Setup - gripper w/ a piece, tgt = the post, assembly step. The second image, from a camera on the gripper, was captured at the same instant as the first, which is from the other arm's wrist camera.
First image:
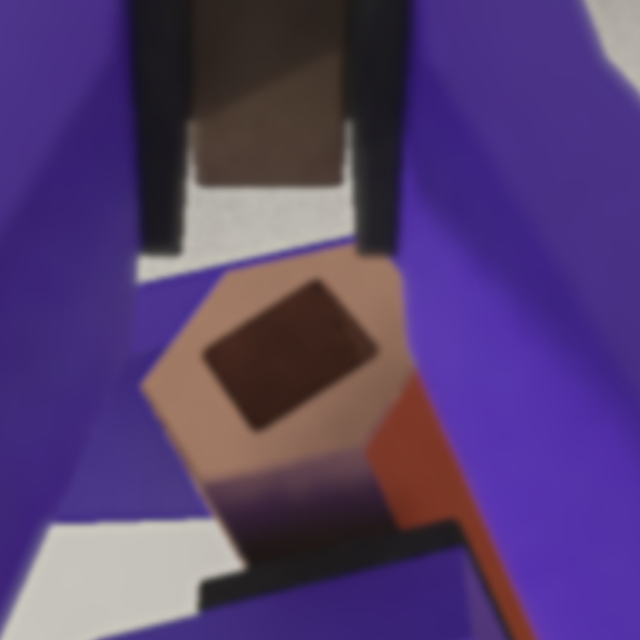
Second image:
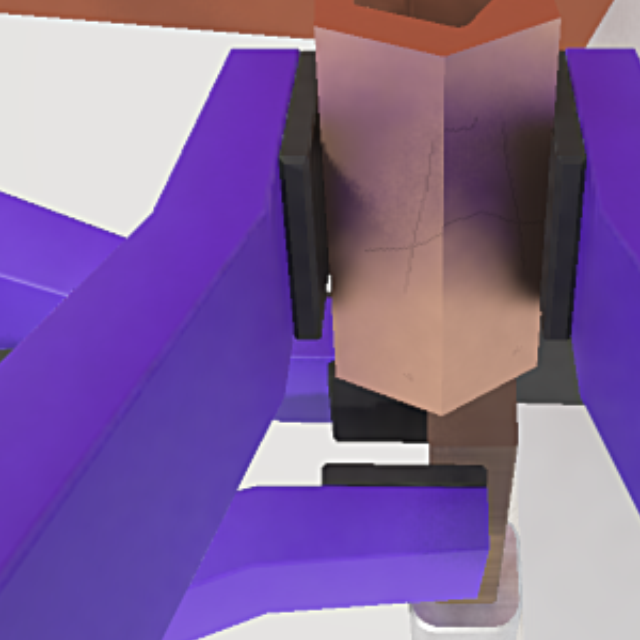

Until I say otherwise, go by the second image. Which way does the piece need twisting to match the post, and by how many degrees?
Counterclockwise, 25.6°

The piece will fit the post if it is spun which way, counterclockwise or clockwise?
counterclockwise

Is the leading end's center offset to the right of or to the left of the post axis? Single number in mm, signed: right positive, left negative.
-4.2

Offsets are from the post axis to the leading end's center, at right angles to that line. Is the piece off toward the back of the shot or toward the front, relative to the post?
Toward the back

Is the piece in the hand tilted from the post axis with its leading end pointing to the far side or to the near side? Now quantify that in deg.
near side, 20.3°

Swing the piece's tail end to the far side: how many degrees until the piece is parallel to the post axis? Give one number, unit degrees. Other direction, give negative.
-20.3
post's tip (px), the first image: (269, 140)
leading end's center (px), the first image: (288, 352)
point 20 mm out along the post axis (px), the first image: (269, 369)
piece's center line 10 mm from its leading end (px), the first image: (337, 451)
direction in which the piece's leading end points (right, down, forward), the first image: [-0.35, -0.81, -0.47]
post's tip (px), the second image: (472, 403)
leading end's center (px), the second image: (432, 333)
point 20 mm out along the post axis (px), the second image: (476, 317)
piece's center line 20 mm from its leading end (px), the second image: (432, 165)
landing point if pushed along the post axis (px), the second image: (433, 393)
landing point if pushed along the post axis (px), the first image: (289, 181)

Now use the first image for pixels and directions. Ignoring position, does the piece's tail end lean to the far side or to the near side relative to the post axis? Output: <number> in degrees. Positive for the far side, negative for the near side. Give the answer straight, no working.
0.8
